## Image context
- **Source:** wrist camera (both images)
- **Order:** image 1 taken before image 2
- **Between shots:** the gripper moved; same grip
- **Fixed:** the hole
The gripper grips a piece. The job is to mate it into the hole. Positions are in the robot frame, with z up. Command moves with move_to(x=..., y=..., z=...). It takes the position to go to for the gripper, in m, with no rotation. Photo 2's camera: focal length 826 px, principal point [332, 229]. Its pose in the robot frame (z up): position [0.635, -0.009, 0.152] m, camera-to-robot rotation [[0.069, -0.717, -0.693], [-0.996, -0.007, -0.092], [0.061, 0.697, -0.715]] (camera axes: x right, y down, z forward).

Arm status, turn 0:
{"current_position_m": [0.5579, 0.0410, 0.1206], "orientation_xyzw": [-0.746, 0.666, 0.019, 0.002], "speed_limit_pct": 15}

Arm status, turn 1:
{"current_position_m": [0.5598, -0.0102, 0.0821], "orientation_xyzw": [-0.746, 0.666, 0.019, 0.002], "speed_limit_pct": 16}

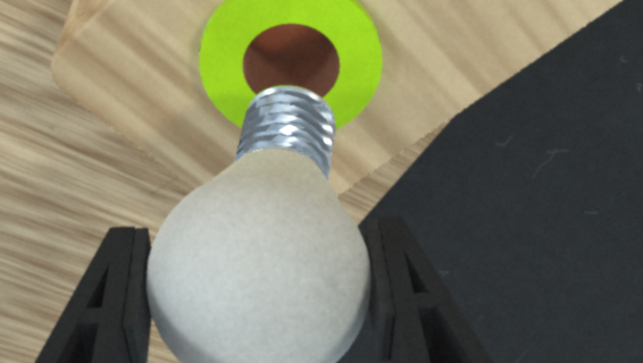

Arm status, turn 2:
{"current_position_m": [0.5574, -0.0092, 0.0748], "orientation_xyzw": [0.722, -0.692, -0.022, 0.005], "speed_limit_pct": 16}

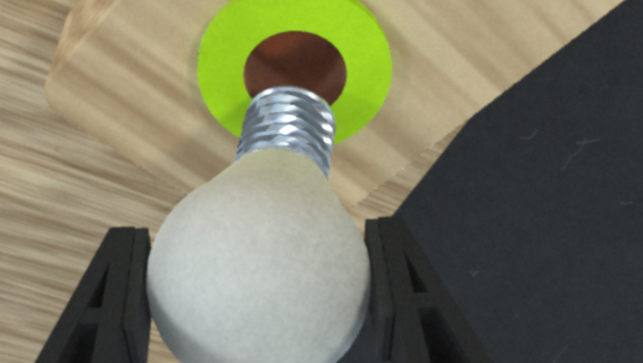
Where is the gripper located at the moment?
[0.5574, -0.0092, 0.0748]
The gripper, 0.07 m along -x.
move_to(x=0.4874, y=-0.0092, z=0.0748)
